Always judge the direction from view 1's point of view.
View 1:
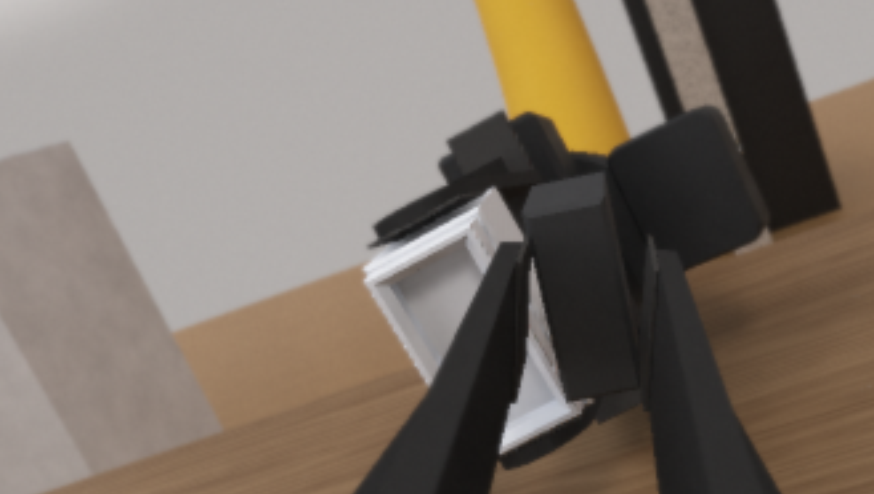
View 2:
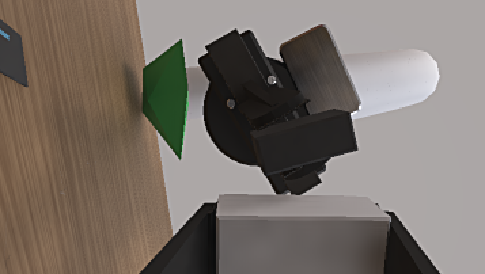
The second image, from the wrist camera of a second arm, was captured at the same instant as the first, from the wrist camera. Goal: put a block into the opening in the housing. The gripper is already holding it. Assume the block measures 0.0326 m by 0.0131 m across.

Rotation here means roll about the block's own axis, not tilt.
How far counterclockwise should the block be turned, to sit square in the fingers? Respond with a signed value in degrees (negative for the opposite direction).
-15
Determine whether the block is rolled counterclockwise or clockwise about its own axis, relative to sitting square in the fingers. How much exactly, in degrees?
counterclockwise, 15 degrees
